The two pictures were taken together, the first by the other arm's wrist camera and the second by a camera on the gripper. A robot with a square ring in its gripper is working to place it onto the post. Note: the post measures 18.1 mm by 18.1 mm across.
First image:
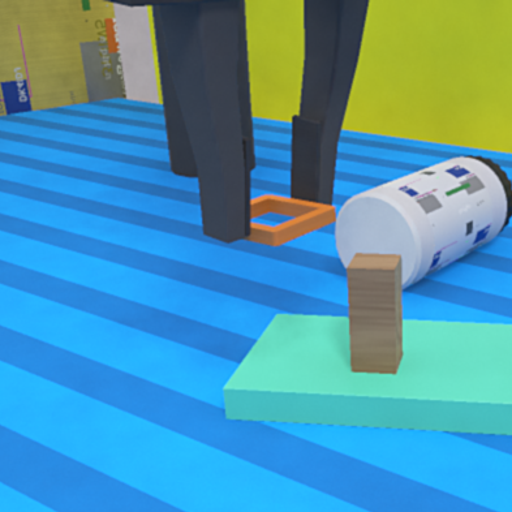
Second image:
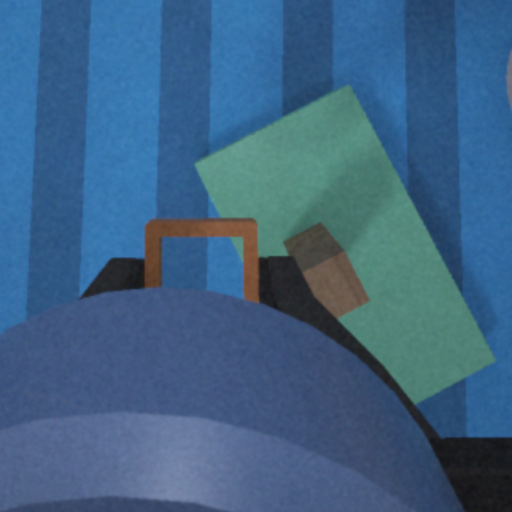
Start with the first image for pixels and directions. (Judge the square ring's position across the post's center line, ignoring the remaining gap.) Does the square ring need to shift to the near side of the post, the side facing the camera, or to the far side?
far
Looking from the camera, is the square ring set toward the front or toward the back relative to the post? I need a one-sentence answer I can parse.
It is set toward the front.
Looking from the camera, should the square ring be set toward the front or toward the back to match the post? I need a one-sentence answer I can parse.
It should be set toward the back.
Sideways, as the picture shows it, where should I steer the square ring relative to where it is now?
Further right
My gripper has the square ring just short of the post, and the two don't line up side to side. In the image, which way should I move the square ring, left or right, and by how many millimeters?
Right, 36.0 mm
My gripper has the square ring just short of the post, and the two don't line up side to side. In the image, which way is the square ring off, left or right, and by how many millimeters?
Left, 36.0 mm
